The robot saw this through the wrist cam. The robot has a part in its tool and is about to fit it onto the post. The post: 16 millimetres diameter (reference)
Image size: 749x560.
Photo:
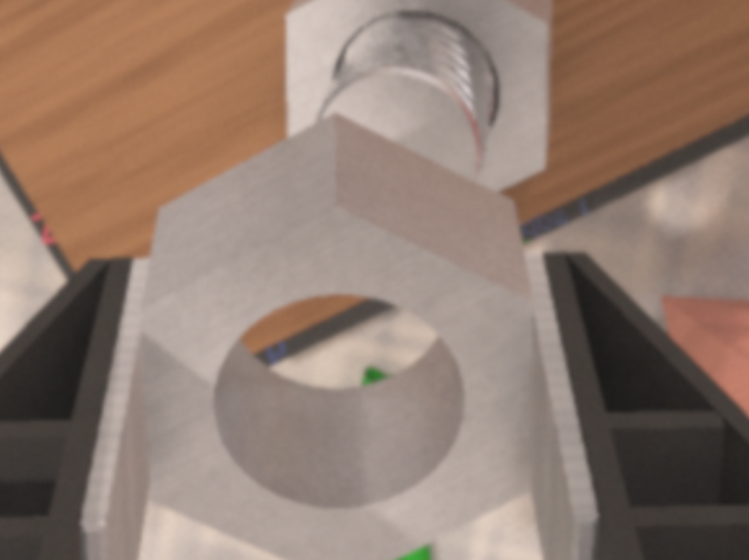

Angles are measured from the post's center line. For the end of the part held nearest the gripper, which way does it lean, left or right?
right
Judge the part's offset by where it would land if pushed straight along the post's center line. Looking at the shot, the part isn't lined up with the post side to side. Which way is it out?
Left
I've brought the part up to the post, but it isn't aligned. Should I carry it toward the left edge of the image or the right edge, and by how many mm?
The right edge, 0.8 mm
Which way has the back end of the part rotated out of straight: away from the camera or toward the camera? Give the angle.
Away from the camera, 3°
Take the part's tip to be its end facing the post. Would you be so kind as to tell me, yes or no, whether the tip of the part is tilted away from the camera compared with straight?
No
